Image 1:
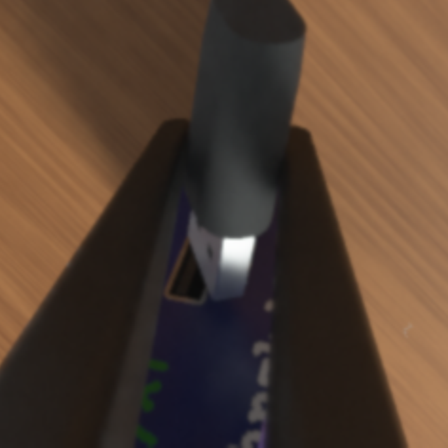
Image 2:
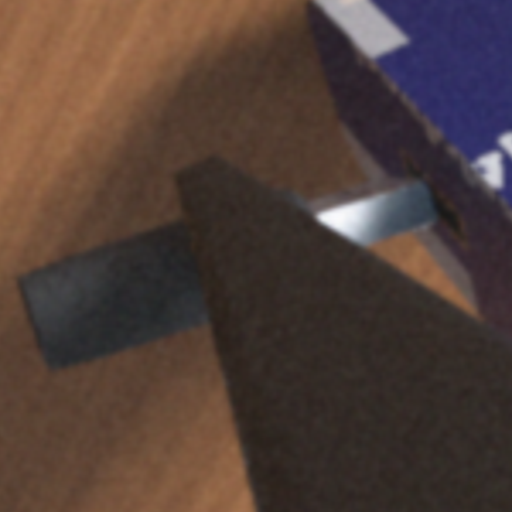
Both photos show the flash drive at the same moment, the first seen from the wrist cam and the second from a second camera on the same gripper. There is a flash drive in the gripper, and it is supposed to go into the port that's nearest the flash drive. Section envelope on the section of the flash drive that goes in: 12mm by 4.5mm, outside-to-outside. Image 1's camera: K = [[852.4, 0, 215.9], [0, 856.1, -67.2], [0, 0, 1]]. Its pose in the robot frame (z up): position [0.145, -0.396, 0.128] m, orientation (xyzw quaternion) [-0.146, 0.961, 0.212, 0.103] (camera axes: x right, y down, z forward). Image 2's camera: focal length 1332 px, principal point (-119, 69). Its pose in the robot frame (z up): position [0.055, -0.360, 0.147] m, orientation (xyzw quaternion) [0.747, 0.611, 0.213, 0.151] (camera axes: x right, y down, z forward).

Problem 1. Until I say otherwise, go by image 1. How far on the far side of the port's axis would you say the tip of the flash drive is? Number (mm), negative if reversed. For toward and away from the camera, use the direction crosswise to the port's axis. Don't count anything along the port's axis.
-3
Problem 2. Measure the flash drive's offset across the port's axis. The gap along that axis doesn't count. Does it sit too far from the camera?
No.
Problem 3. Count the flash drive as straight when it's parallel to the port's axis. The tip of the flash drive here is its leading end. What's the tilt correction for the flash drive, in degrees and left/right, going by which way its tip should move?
7.4° right
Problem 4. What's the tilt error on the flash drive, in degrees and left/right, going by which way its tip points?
7.4° left
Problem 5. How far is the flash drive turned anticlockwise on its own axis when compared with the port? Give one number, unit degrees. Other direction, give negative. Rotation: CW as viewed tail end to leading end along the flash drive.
33.6
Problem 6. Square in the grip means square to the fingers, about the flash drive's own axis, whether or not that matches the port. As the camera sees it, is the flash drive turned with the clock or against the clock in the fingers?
against
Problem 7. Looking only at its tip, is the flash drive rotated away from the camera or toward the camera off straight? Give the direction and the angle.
Away from the camera, 3.8°
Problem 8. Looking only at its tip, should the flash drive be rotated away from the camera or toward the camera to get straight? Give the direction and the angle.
Toward the camera, 3.8°
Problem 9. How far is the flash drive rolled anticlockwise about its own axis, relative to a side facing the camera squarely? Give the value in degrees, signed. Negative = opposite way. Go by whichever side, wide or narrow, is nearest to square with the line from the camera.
25.9
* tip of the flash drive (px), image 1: (214, 264)
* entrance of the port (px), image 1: (196, 266)
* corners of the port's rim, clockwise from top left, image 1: (192, 233), (223, 239), (200, 301), (167, 294)
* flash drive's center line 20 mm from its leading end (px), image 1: (233, 153)
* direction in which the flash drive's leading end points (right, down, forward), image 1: [-0.12, 0.89, 0.44]
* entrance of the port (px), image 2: (434, 198)
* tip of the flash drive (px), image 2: (410, 198)
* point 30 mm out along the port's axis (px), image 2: (175, 309)
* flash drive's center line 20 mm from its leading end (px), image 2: (230, 257)
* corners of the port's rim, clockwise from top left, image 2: (402, 151), (459, 215), (467, 248), (411, 182)
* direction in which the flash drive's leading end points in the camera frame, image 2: [0.95, -0.31, 0.00]
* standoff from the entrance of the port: 3 mm
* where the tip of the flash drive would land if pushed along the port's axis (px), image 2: (437, 186)
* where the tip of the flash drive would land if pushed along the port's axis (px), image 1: (214, 280)
